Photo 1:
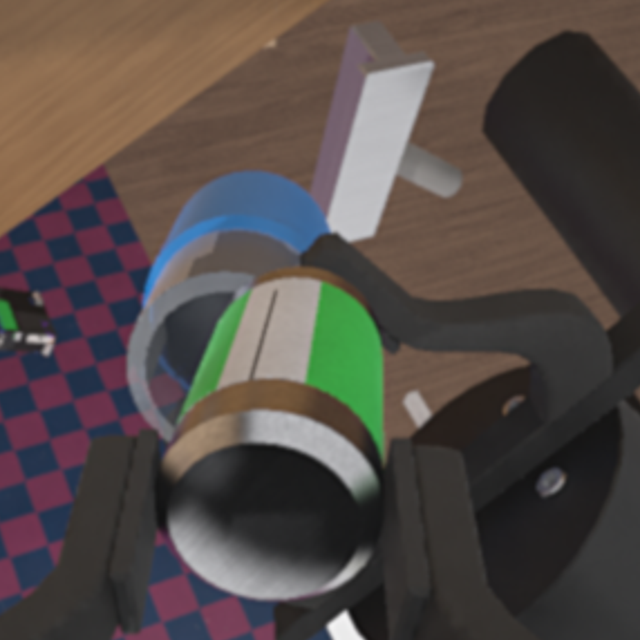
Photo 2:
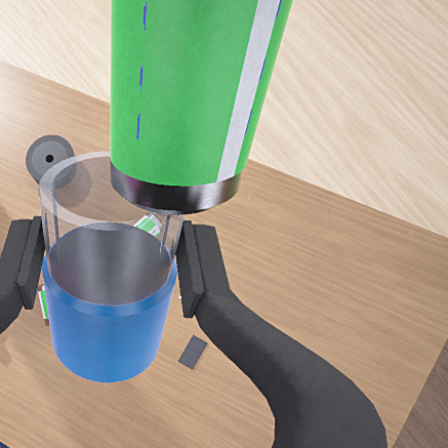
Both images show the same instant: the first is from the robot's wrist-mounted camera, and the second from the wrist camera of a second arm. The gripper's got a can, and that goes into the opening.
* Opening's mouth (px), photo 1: (227, 375)
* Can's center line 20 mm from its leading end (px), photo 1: (284, 414)
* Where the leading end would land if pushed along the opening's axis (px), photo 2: (169, 197)
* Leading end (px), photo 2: (171, 187)
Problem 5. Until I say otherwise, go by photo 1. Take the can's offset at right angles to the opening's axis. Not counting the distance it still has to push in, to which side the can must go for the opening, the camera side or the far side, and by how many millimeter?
To the far side, 7 mm.
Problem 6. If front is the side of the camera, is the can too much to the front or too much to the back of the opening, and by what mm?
Too much to the front, 7 mm.
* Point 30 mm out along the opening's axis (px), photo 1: (203, 490)
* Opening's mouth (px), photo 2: (112, 184)
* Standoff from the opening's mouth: 2 mm
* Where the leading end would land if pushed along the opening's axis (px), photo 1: (298, 338)
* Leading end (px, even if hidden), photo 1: (298, 345)
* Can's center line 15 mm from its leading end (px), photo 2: (183, 99)
